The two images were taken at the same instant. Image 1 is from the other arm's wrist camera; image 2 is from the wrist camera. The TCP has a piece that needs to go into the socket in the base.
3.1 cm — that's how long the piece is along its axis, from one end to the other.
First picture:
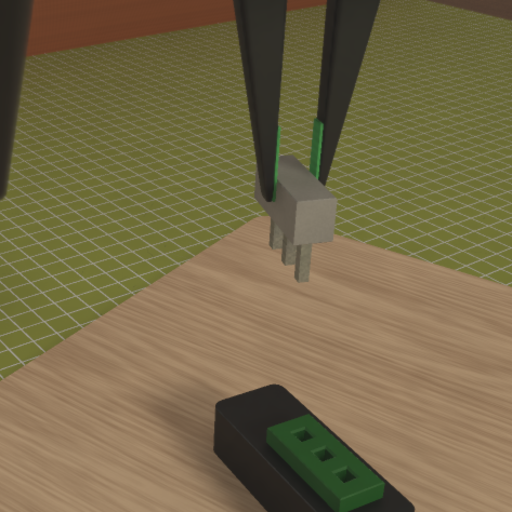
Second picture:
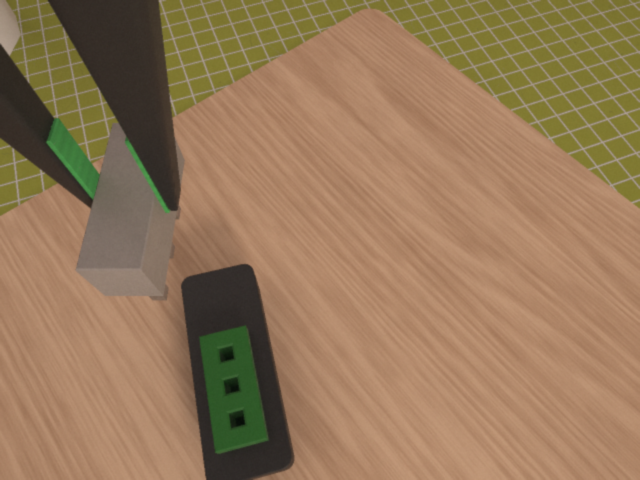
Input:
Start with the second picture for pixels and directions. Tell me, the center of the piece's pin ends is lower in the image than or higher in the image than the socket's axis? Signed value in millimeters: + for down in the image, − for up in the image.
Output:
-24.1
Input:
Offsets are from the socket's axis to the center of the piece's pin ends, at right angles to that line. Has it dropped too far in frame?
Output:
No
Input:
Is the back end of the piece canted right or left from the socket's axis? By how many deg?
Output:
0°
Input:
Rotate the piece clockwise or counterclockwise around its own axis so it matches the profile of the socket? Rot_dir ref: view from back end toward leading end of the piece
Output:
counterclockwise
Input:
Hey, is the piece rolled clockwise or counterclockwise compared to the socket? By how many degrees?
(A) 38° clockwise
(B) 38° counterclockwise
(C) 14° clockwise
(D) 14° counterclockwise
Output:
C
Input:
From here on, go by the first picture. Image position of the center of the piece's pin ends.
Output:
(288, 262)
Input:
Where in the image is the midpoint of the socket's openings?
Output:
(323, 453)
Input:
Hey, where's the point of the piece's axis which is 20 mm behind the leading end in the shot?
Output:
(292, 208)
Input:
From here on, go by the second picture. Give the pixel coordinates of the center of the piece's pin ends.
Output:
(167, 252)
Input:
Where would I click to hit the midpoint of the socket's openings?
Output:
(231, 385)
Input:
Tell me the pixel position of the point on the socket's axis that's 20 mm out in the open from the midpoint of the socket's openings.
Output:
(221, 374)
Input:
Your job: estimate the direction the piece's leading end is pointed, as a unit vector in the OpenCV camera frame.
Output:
[0.00, 0.45, 0.89]
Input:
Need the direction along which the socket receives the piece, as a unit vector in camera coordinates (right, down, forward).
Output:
[0.00, 0.45, 0.89]
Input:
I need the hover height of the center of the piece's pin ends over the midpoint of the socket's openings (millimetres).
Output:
63.3
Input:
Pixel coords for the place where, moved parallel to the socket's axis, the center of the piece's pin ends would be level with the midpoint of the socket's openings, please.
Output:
(214, 321)
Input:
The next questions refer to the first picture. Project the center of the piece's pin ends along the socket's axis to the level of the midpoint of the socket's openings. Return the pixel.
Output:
(275, 415)
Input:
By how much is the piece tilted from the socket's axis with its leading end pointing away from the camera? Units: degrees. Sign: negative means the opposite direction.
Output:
0
